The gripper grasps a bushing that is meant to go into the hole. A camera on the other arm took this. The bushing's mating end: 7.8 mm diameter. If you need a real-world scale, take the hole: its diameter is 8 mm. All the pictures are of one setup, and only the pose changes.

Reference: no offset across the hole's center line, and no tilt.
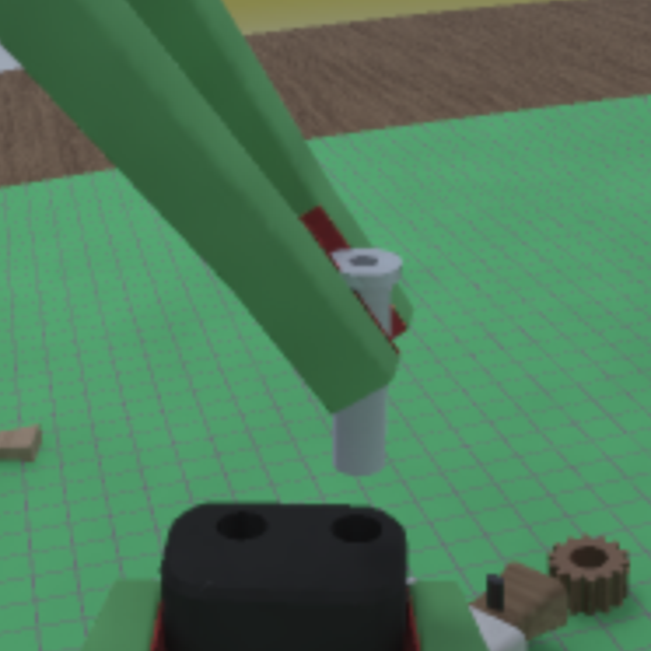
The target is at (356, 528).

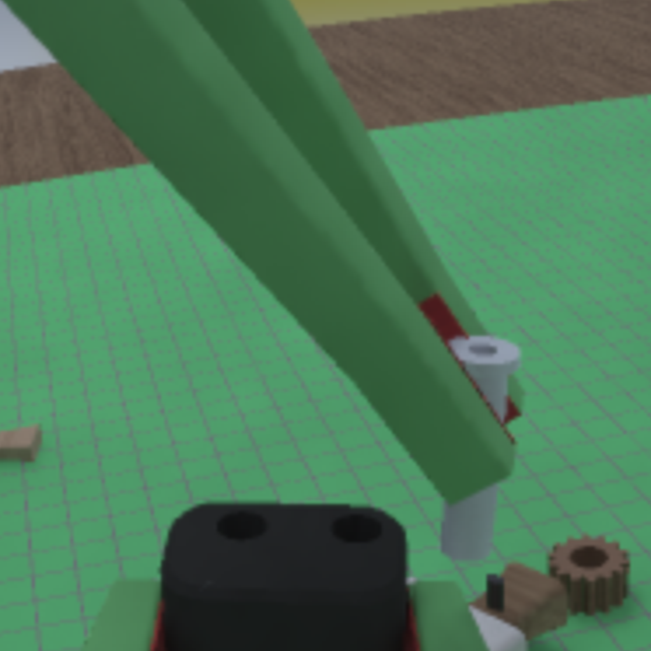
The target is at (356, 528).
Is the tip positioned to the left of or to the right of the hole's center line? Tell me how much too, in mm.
right, 16.7 mm
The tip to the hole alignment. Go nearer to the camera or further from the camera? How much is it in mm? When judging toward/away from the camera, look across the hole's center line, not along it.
further, 4.5 mm
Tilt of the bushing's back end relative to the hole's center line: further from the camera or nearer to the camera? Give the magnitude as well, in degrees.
further, 3°
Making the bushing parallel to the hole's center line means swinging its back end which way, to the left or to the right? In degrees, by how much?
left, 1°
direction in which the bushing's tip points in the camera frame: [-0.02, 0.93, 0.37]

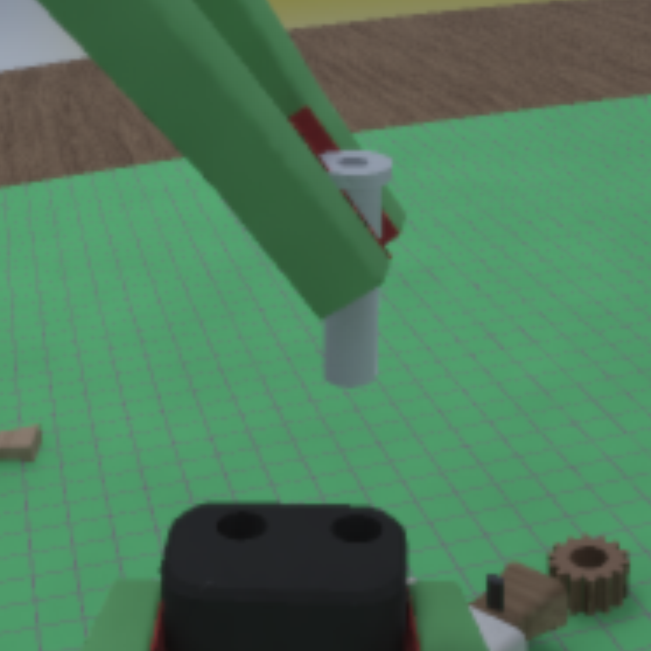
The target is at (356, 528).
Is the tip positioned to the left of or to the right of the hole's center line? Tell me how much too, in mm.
left, 1.6 mm
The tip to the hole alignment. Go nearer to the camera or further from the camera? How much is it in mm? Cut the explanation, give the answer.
nearer, 0.3 mm
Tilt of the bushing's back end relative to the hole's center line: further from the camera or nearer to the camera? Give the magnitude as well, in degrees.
nearer, 2°
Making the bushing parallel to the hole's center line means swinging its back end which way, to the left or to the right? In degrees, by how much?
0°
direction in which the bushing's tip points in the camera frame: [0.00, 0.89, 0.45]

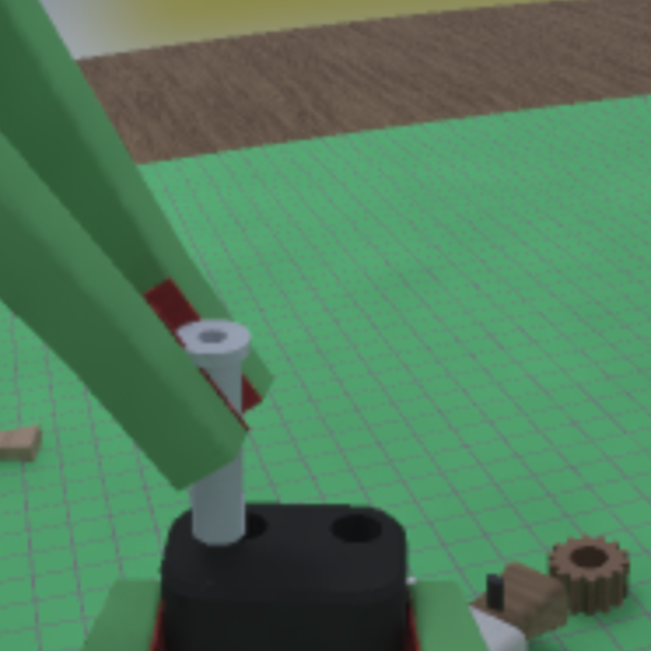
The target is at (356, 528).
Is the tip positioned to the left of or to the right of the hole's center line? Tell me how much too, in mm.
left, 20.8 mm
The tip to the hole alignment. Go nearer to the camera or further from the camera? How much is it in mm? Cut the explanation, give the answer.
further, 4.7 mm
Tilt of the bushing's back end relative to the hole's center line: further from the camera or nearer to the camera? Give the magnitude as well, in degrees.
nearer, 2°
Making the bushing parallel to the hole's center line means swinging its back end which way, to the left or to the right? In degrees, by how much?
0°
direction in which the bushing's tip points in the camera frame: [0.00, 0.89, 0.45]
